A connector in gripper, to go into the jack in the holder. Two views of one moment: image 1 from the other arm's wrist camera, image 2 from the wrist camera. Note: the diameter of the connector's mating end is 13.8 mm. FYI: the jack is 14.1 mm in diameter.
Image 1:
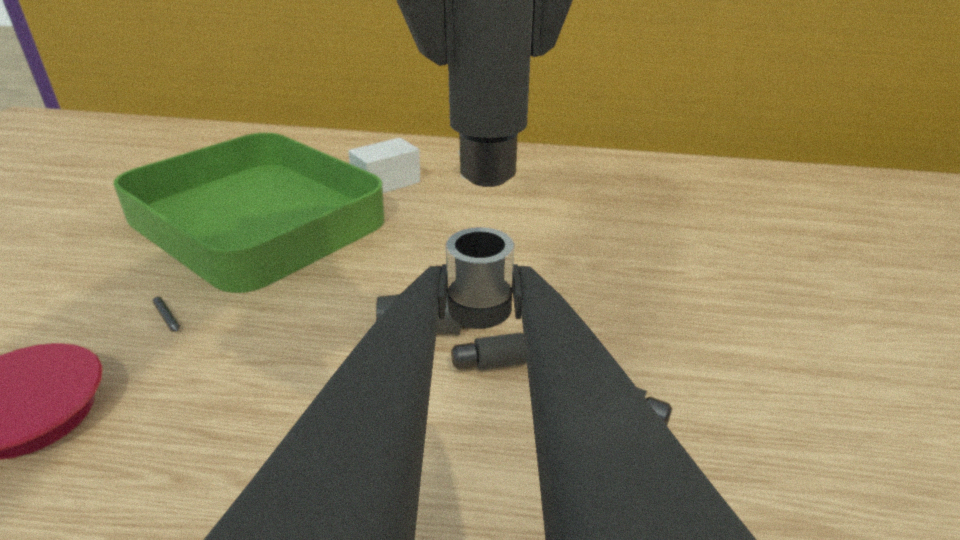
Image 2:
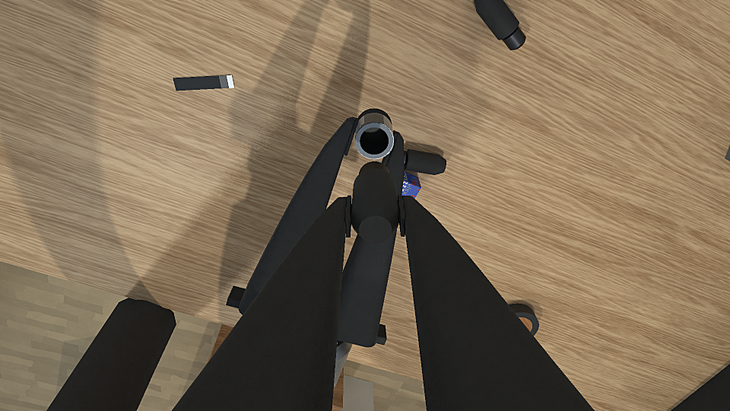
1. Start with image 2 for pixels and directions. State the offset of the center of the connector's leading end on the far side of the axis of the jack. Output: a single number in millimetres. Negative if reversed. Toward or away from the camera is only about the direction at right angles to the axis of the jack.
7

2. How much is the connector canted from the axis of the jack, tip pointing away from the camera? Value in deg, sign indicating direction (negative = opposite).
0

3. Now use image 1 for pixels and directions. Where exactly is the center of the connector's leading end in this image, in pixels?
(488, 178)

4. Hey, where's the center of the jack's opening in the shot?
(479, 244)

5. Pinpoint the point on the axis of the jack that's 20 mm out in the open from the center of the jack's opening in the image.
(479, 178)

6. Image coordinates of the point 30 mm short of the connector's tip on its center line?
(489, 51)

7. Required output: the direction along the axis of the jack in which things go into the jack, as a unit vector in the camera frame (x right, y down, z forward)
[0.00, 0.82, 0.57]

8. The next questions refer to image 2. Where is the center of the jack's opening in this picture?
(374, 141)

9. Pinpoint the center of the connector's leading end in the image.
(374, 173)

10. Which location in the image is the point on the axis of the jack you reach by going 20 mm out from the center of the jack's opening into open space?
(374, 157)

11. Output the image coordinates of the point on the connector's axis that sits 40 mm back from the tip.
(375, 219)

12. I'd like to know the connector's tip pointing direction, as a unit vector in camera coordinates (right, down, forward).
[0.01, -0.49, 0.87]

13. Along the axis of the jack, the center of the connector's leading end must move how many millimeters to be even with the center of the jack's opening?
23 mm

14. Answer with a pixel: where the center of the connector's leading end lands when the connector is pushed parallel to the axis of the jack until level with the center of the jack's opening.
(373, 153)

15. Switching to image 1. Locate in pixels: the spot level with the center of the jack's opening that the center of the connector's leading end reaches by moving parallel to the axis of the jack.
(487, 256)

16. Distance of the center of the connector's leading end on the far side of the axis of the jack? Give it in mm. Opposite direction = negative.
-6

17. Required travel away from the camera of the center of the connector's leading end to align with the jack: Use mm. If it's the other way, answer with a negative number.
6
